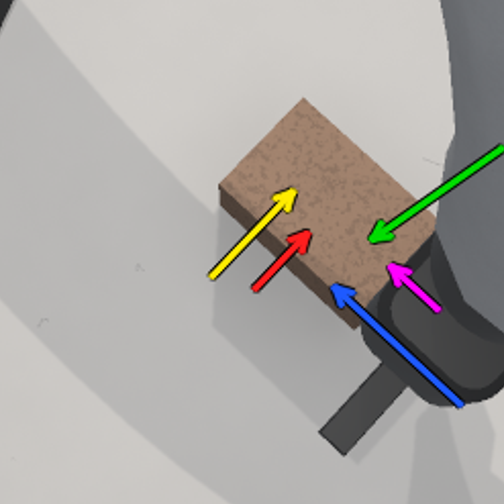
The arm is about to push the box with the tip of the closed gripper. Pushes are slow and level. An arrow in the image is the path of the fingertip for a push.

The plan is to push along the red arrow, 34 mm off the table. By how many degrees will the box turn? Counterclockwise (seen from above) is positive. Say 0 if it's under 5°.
0
